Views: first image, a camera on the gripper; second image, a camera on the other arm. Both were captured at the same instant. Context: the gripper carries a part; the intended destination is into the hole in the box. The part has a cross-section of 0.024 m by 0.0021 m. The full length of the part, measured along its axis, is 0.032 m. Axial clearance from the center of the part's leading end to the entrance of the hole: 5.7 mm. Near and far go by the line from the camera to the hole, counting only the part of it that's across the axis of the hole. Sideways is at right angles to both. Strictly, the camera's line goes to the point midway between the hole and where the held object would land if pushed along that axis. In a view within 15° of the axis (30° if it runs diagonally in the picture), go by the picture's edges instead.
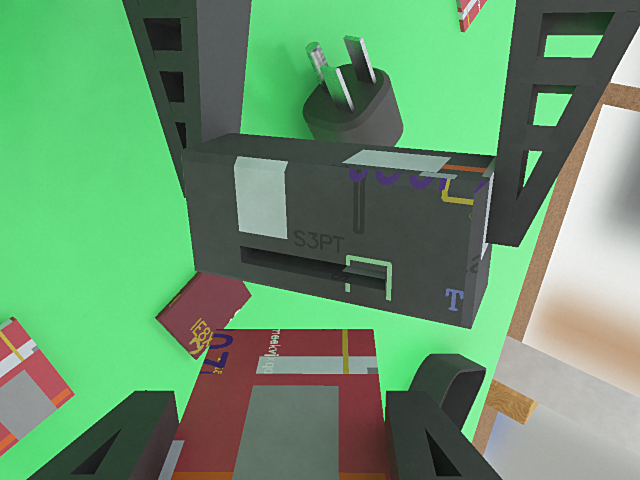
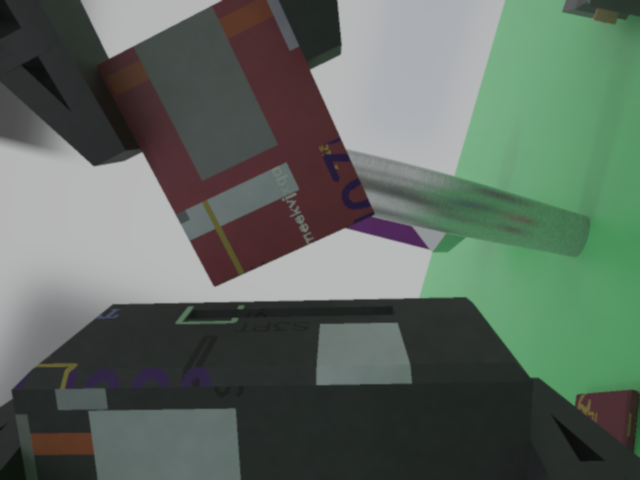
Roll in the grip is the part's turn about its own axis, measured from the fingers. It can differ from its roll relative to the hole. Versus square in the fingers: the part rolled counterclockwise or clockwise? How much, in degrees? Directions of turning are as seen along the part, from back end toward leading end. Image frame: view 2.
0 degrees
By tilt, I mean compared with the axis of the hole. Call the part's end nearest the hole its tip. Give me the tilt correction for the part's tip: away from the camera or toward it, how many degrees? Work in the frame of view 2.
Away from the camera, 2°
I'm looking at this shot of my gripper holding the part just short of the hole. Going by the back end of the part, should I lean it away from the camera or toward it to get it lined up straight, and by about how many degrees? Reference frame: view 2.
Toward the camera, 2°
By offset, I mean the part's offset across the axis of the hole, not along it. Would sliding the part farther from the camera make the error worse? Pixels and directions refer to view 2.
Yes
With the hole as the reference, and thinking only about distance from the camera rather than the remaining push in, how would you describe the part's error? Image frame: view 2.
Further from the camera than the target
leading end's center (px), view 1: (294, 334)
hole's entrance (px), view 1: (308, 267)
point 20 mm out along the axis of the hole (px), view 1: (237, 331)
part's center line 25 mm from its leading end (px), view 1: (278, 460)
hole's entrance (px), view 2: (291, 312)
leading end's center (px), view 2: (294, 250)
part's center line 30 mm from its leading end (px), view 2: (190, 38)
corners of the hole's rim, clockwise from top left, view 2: (193, 310), (392, 306), (395, 314), (186, 318)
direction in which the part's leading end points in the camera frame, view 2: [0.42, 0.89, 0.19]
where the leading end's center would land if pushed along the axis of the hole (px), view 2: (295, 290)
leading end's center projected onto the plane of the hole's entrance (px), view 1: (311, 316)
